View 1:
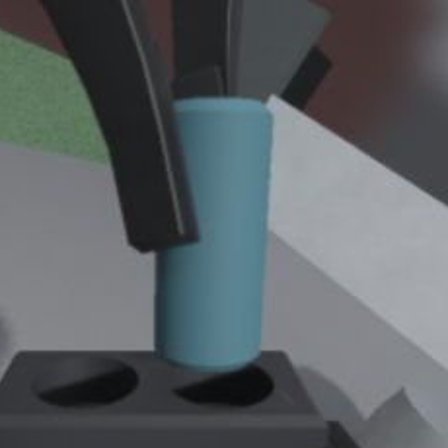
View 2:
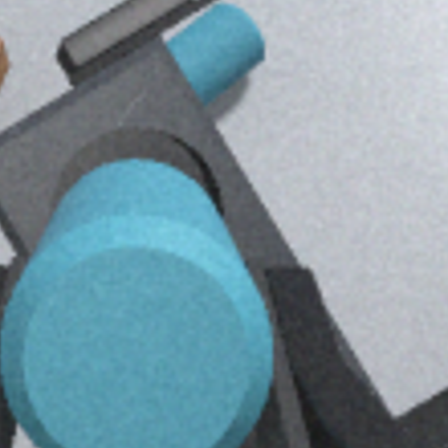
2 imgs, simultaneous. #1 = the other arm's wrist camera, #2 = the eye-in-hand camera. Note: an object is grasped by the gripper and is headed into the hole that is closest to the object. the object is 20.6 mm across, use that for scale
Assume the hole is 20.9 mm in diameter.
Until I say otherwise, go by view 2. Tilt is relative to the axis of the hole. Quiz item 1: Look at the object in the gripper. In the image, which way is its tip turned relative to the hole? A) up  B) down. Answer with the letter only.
A

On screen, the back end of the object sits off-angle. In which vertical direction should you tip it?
Up

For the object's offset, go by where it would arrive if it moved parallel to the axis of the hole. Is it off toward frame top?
No

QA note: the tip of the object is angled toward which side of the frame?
Right

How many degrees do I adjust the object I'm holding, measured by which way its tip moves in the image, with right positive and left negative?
-5°
